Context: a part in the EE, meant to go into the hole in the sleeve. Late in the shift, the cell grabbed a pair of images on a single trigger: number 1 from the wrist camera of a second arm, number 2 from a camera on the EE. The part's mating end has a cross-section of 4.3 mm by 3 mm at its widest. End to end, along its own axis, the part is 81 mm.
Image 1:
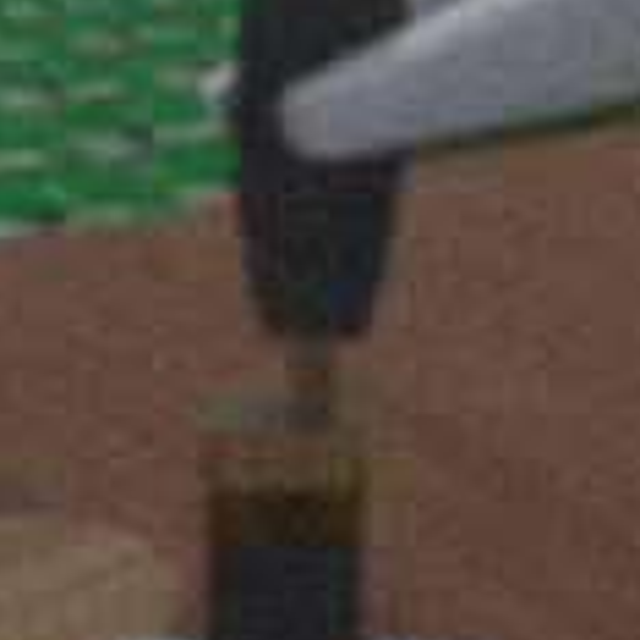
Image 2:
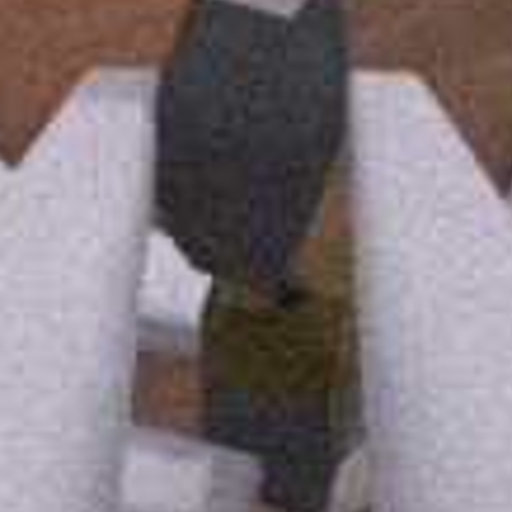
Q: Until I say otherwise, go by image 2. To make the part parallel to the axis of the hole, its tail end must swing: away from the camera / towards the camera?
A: away
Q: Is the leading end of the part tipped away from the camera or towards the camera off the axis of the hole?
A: away
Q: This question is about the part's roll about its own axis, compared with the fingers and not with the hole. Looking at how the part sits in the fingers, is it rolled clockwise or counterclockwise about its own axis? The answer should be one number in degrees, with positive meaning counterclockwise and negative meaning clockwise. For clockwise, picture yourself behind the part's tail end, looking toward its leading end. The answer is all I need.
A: -20
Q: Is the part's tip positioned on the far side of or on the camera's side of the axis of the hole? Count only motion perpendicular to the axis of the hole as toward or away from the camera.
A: camera's side
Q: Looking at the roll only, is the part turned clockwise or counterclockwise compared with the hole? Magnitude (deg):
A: 3 degrees clockwise
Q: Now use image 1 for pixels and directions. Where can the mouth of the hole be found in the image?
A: [284, 412]
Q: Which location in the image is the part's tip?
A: [312, 417]
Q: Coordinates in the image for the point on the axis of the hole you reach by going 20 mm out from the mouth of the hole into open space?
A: [284, 120]
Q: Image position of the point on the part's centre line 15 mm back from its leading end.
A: [319, 194]
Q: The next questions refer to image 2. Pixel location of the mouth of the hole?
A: [283, 286]
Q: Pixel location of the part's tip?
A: [248, 294]
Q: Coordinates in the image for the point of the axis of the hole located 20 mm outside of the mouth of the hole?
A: [288, 123]
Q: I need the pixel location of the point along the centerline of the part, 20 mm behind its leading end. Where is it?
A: [252, 138]
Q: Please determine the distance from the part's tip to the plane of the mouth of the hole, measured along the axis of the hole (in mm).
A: 0.2
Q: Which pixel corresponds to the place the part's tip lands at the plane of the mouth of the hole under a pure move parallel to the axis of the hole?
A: [248, 296]
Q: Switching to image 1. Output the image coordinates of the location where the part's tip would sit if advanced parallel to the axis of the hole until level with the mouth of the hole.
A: [312, 420]
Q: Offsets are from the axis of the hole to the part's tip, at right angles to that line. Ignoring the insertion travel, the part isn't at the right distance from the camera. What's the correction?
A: Move it farther from the camera.
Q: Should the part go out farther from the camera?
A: Yes
